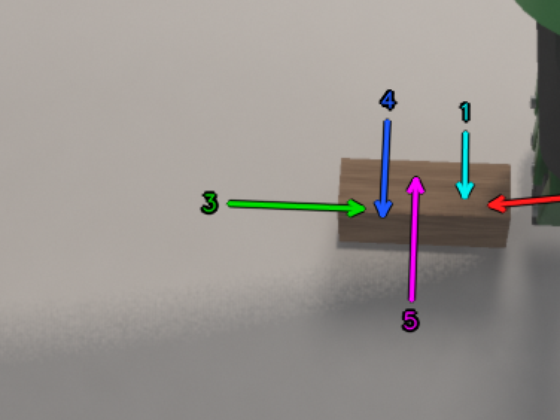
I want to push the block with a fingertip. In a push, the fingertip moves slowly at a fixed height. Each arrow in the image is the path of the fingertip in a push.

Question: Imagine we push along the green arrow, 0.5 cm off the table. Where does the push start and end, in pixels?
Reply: From (229, 203) to (361, 208)

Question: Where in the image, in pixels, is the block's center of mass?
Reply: (423, 203)

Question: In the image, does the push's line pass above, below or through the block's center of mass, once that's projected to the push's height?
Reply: Through it

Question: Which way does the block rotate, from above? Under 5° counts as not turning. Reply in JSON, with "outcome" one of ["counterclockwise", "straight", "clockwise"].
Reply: {"outcome": "straight"}
